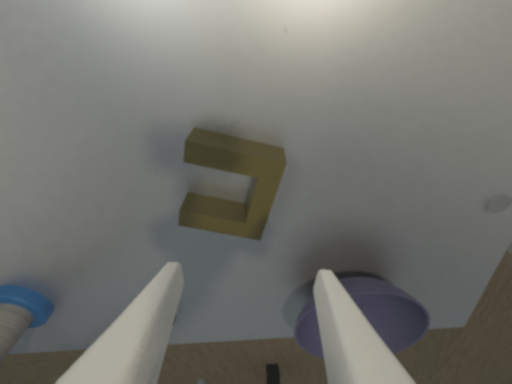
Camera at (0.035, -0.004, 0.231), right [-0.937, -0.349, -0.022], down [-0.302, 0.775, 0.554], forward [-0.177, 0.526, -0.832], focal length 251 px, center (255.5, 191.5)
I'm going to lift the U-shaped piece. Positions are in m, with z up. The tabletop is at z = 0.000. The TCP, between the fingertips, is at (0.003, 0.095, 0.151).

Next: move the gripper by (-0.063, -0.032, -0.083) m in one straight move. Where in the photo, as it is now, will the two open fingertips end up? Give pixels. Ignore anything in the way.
(303, 176) and (391, 180)

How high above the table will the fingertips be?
0.068 m

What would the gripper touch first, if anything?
Nothing

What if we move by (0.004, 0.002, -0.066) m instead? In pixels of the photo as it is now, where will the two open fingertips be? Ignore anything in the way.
(201, 196) and (293, 201)

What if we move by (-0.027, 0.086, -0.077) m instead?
(214, 267) and (284, 271)
